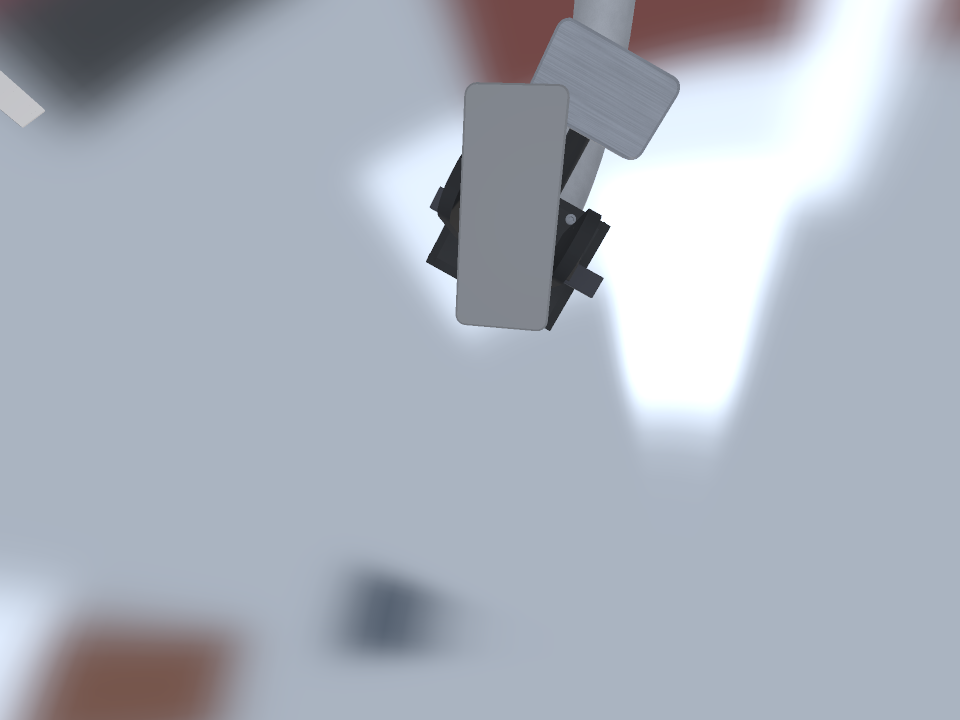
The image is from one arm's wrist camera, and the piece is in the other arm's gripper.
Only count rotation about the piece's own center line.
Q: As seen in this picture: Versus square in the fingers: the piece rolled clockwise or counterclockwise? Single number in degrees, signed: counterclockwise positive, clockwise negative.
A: 25
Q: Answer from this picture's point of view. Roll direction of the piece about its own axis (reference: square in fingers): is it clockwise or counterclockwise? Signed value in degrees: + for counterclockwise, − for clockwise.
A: 25
